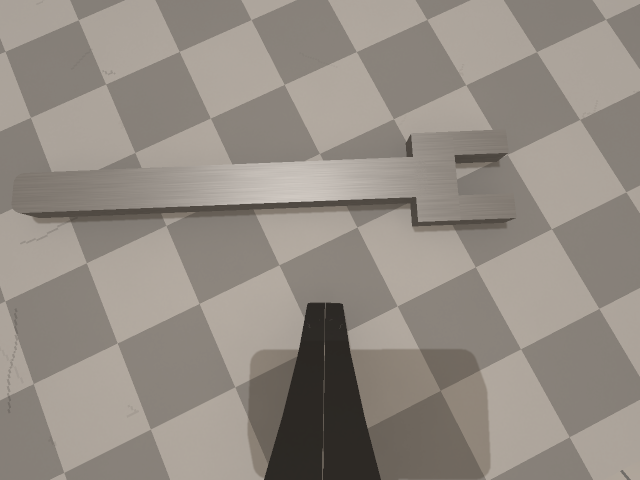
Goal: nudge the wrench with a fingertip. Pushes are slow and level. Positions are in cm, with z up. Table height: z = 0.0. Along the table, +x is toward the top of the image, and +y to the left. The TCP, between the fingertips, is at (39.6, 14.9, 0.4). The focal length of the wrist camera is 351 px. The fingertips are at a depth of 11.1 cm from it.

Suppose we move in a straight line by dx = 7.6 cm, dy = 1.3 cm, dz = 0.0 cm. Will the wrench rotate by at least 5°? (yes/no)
yes
